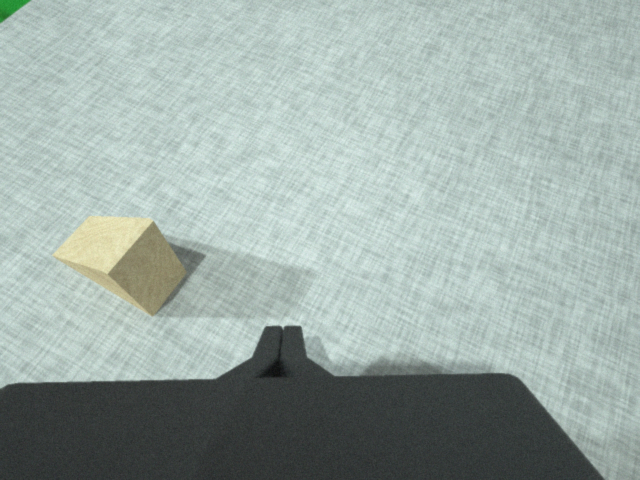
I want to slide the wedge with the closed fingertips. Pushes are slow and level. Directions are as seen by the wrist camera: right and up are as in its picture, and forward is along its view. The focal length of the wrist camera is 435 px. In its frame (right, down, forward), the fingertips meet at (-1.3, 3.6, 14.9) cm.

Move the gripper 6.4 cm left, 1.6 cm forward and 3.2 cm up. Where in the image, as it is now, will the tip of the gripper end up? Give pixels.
(119, 251)

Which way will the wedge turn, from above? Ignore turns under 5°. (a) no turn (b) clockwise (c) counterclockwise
a

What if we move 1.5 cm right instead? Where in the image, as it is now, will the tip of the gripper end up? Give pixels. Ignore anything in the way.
(325, 344)

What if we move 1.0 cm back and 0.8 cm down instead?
(281, 376)

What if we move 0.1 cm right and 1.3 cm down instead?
(285, 381)

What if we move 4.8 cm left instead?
(144, 344)

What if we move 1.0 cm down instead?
(283, 372)
